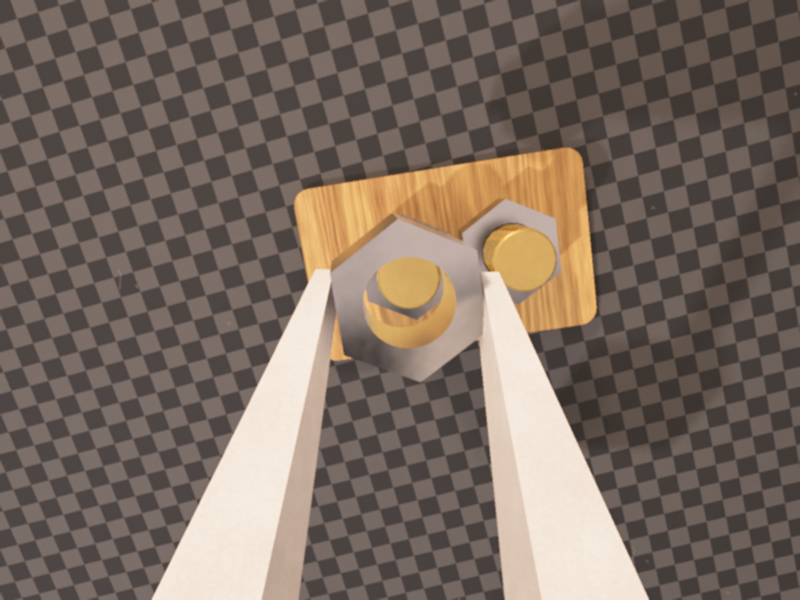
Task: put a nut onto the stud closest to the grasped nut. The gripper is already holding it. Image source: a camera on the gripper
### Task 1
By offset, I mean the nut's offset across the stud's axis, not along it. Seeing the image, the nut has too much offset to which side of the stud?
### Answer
The left
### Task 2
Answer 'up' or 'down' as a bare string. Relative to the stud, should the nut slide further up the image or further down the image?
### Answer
down
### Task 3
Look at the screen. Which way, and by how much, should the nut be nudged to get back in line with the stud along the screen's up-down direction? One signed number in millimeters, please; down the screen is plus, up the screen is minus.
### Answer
+4 mm
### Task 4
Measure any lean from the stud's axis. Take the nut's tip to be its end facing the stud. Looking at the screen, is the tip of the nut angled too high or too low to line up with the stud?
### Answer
Too high
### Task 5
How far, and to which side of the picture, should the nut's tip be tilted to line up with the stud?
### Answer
5.9° to the right
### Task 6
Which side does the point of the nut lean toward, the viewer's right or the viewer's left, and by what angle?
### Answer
The viewer's left, 5.9°
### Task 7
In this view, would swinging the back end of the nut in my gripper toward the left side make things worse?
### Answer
No
